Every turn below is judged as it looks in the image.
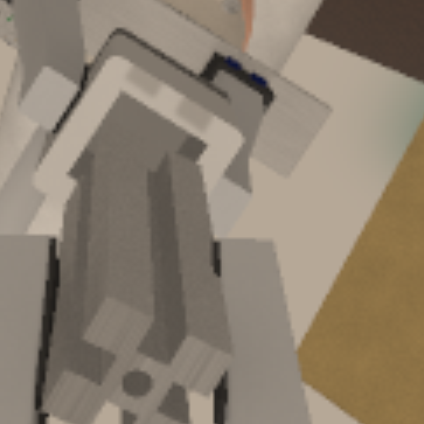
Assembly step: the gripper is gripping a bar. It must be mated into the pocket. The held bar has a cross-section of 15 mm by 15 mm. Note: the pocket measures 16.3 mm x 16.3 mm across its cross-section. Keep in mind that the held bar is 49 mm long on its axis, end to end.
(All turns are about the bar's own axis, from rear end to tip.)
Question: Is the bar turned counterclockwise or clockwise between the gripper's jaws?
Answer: Clockwise

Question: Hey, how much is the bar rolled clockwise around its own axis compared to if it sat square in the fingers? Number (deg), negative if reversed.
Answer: 27
